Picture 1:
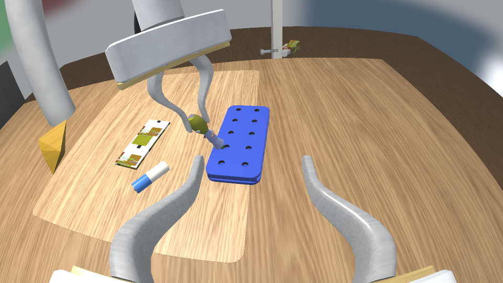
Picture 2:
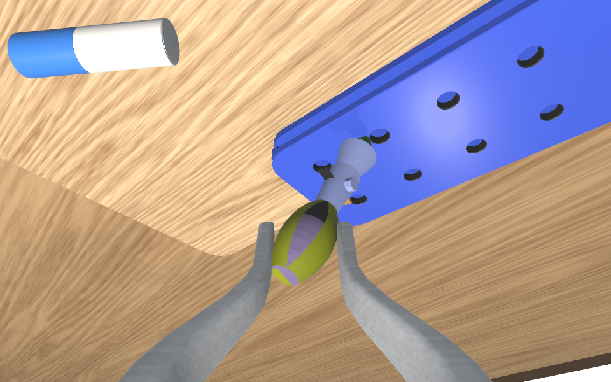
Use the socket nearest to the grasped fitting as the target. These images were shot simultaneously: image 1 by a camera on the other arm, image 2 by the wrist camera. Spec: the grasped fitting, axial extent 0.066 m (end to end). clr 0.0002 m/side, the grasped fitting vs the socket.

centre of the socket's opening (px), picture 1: (226, 146)
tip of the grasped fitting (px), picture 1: (223, 147)
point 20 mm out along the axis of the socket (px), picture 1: (224, 134)
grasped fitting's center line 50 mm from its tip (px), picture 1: (199, 125)
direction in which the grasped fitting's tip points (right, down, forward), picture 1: [0.41, 0.51, 0.76]
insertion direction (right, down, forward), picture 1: [0.05, 0.75, 0.66]
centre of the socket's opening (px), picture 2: (379, 136)
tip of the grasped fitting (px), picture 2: (366, 139)
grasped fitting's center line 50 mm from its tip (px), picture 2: (309, 234)
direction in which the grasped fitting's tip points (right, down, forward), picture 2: [0.43, -0.64, 0.64]
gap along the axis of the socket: 0.0017 m
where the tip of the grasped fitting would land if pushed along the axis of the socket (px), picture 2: (365, 136)
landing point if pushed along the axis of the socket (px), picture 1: (223, 148)
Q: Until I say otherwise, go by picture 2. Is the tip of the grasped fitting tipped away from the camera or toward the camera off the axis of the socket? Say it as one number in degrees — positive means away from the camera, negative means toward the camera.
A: 12
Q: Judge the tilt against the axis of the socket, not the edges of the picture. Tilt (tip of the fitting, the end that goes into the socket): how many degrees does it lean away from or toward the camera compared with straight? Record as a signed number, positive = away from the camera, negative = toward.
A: 12°
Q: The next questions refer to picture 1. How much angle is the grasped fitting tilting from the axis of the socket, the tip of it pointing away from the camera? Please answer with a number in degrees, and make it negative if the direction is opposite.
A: 10
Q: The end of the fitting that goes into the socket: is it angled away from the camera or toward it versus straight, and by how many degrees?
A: Away from the camera, 10°
